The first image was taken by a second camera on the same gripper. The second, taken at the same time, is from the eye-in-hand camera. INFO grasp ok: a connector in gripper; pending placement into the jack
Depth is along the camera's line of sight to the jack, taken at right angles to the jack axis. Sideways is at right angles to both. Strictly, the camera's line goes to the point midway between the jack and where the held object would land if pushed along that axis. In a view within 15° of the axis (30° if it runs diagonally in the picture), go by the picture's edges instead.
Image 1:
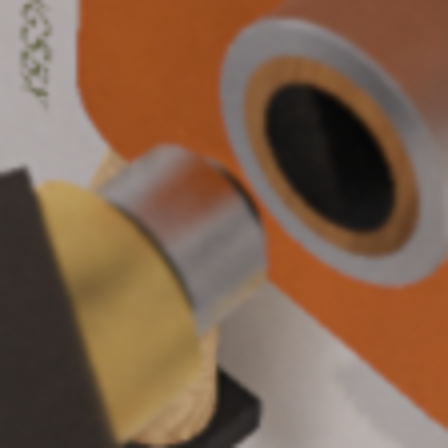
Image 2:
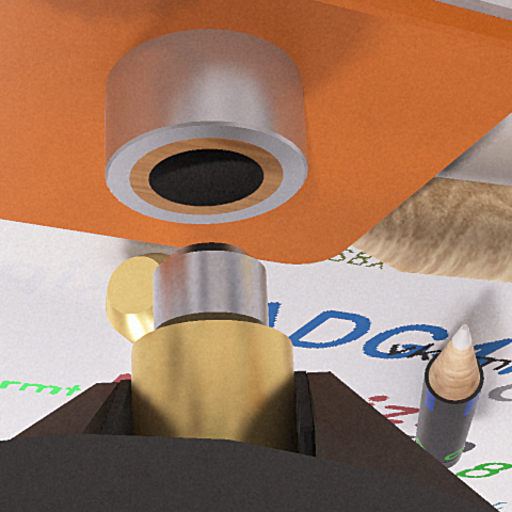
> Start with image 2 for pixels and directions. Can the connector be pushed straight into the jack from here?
No. Shift the connector 3.9 mm nearer to the camera. Then guide it straight in.
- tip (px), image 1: (220, 207)
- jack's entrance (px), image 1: (328, 158)
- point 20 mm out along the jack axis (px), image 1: (181, 271)
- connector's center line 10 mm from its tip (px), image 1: (143, 265)
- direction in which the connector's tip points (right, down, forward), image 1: [0.76, -0.51, 0.39]
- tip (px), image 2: (209, 259)
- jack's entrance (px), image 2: (206, 178)
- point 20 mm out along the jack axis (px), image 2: (210, 305)
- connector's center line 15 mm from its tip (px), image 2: (212, 356)
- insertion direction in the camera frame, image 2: [-0.02, -0.94, 0.35]
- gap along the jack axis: 11.1 mm
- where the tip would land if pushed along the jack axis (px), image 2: (207, 191)
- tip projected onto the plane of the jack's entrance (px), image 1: (298, 148)
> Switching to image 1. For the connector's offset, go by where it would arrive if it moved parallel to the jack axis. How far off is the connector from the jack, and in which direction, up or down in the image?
2.5 mm up
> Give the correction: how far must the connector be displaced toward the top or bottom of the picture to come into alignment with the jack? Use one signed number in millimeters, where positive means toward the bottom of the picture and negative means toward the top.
+2.5 mm
